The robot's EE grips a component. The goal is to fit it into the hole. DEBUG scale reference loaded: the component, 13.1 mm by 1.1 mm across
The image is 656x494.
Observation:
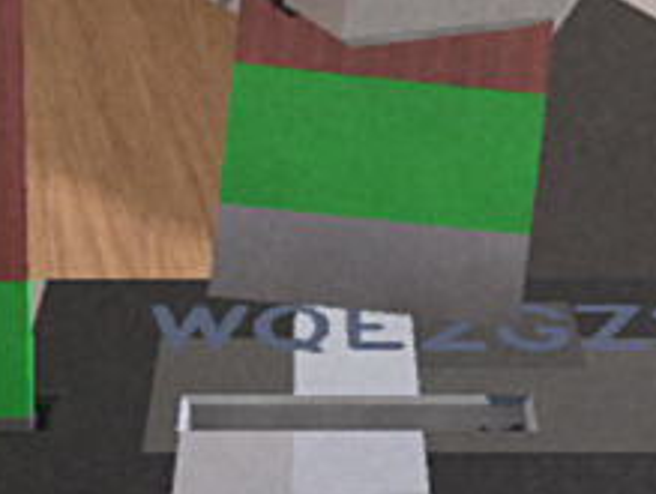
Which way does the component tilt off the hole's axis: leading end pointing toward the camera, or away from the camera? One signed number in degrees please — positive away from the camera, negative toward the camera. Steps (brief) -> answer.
If it were straight, the component would be seen about 64° from end-on
It's seen about 67° from end-on
Its tail end leans 67 - 64 = 3° away from the camera, so its leading end points toward the camera
So: -3
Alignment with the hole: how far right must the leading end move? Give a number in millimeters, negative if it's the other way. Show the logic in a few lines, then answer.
Leading end at (363, 306), hole at (357, 412)
Gap along the axis ≈ 4.8 mm
Pushed straight in, it lands at (362, 412)
Its miss has a component of 5.2 px right
Scale that way ≈ 23.58 px/mm
Offset = 5.2 / 23.58 = 0.2 mm
So: -0.2
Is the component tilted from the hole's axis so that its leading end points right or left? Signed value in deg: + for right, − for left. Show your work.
Leading end at (363, 306)
10 mm back along its center line: (389, 75)
If it were straight, that would be at (363, 77)
The difference has a component of 25.4 px right
At about 24.08 px/mm, that's 25.4 / 24.08 = 1.1 mm
Its tail end leans asin(1.1 / 10) = 6° that way, so its leading end points left
So: -6
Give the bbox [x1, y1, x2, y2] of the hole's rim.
[185, 398, 530, 427]
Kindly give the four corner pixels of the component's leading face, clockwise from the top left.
(209, 285), (515, 316), (518, 327), (208, 295)
